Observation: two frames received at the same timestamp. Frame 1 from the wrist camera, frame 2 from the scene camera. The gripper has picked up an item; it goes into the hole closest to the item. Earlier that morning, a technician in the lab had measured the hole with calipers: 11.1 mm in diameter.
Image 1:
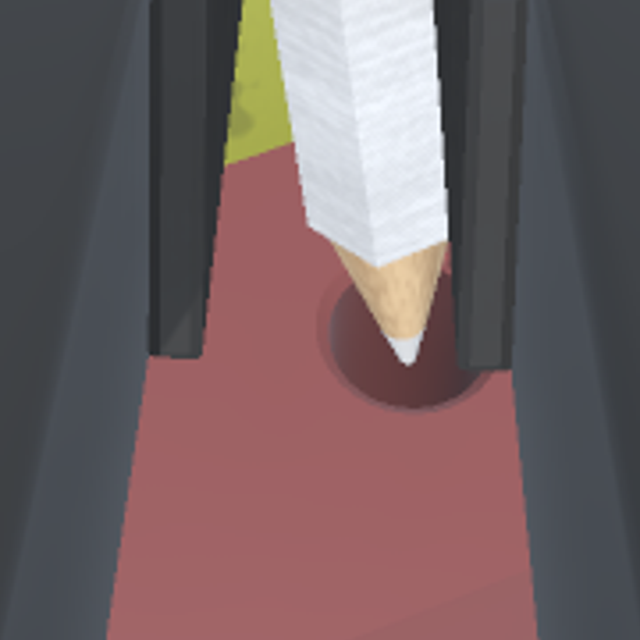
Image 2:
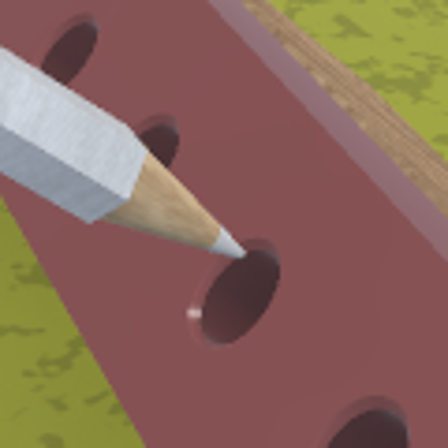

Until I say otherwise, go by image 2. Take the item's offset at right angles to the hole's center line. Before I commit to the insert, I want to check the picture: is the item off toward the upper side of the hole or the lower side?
It's off toward the upper side in the picture.

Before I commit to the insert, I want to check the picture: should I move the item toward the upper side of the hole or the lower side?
Move it toward the lower side in the picture.

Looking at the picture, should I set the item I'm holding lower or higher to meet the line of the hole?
lower

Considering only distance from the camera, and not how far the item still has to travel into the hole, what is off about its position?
It is too close to the camera

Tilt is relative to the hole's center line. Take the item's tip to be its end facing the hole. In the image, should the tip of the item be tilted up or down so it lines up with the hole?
down

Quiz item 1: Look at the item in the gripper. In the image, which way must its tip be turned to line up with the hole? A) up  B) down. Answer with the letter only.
B

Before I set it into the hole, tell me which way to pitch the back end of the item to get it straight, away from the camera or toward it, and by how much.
Away from the camera by 5°
